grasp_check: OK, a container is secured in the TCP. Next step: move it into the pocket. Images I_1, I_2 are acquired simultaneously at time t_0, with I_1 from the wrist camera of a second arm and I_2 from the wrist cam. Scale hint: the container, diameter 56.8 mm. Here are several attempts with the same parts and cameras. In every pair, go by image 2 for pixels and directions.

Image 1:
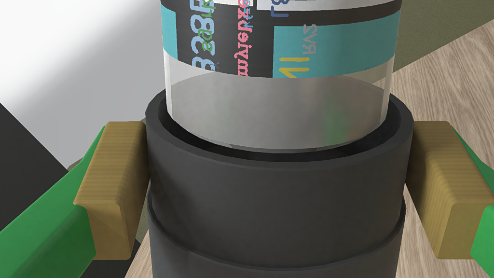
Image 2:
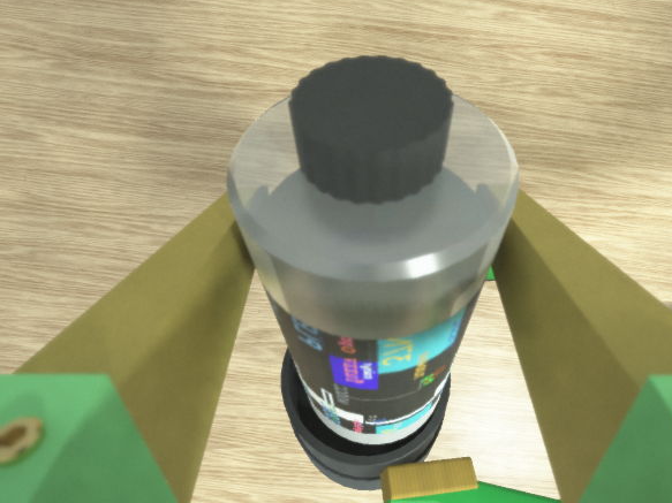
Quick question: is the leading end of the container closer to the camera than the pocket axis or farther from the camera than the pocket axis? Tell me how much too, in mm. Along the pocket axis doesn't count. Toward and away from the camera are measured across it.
0.5 mm closer
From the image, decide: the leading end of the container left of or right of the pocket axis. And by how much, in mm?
3.3 mm right
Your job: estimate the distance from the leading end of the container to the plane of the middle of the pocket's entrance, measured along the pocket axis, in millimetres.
0.8

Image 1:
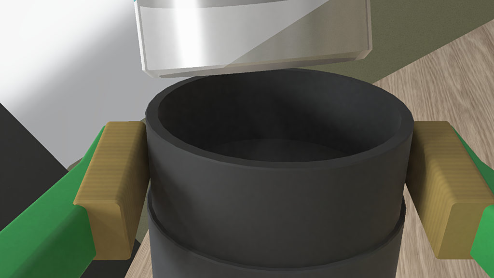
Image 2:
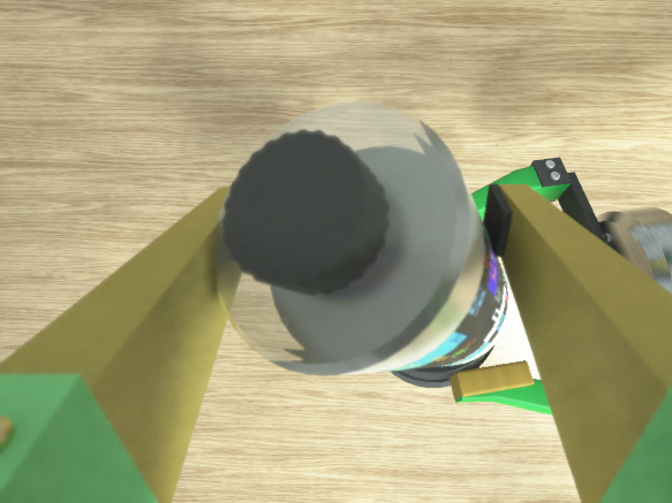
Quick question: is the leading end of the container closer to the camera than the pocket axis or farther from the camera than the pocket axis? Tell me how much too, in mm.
4.1 mm closer
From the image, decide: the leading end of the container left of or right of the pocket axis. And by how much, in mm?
6.3 mm right
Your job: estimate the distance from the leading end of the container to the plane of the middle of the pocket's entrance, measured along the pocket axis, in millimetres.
12.4

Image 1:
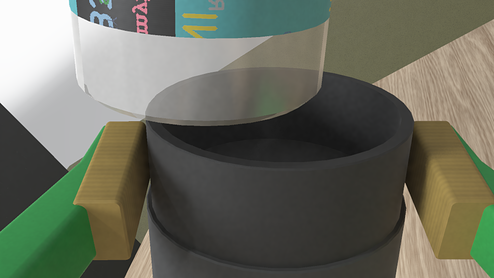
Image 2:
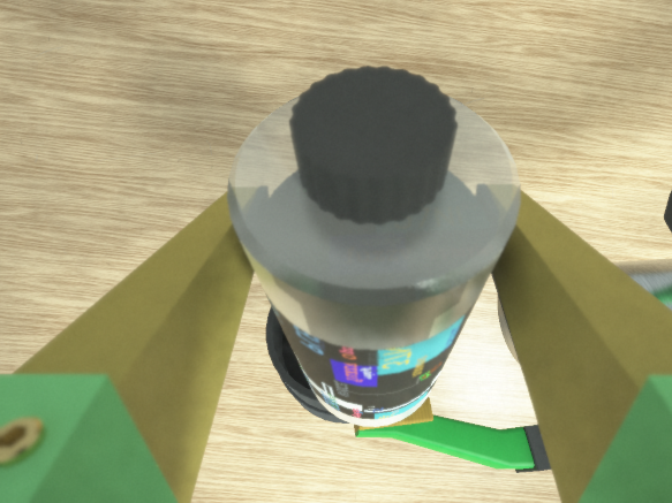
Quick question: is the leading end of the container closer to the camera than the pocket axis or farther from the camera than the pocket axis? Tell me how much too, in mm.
19.6 mm closer
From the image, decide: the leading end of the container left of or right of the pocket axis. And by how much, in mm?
12.1 mm right
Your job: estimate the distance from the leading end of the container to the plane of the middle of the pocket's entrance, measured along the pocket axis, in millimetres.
11.7

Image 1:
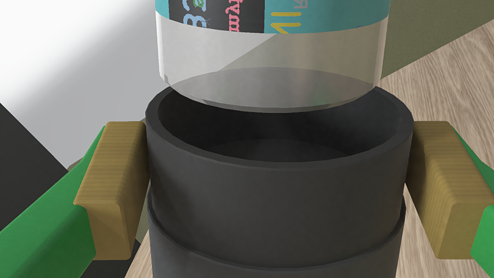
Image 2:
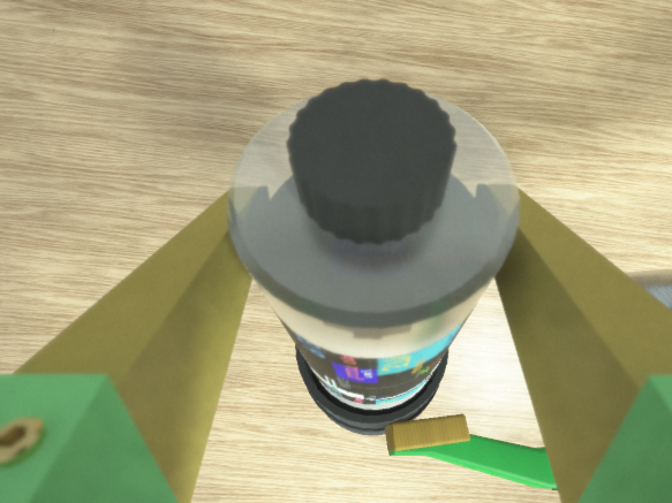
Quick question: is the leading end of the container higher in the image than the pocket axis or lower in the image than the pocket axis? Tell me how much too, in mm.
2.7 mm lower
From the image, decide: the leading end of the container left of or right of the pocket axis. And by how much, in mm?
0.5 mm right
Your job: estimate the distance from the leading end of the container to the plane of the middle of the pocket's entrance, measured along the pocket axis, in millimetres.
9.1

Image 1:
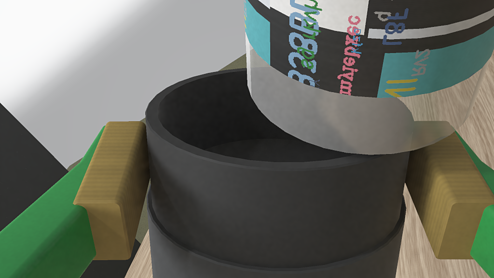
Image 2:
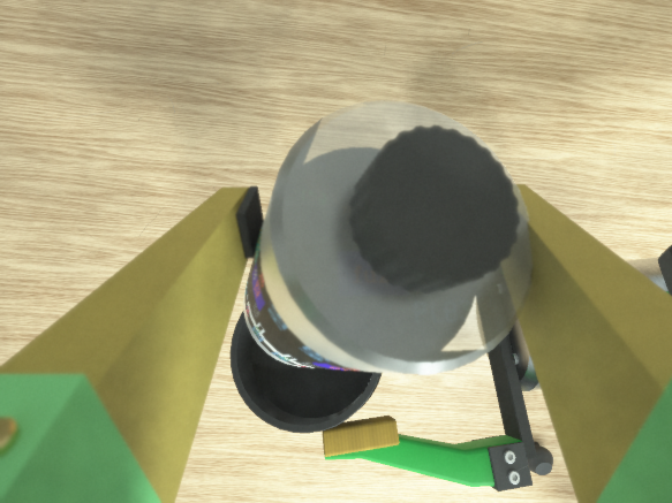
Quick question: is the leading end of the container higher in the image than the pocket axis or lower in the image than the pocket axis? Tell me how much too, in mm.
20.2 mm higher
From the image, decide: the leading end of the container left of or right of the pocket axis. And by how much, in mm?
1.0 mm right
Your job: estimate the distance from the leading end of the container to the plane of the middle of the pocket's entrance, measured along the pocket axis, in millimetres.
8.7

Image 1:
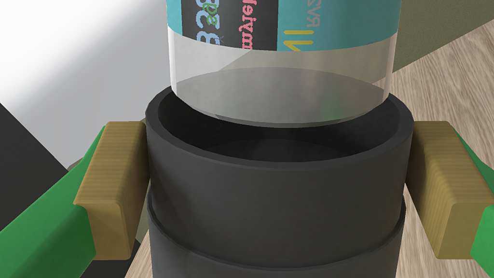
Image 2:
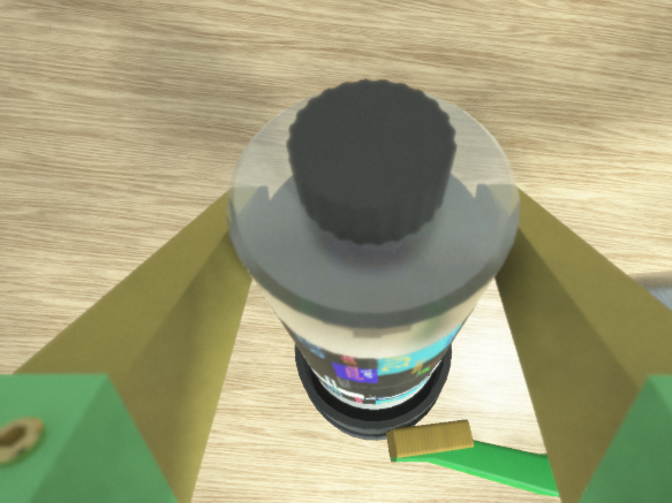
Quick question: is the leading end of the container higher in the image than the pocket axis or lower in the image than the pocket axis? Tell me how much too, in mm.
0.0 mm
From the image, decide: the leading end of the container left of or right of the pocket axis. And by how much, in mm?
0.0 mm
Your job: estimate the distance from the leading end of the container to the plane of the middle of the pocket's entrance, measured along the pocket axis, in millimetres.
5.5
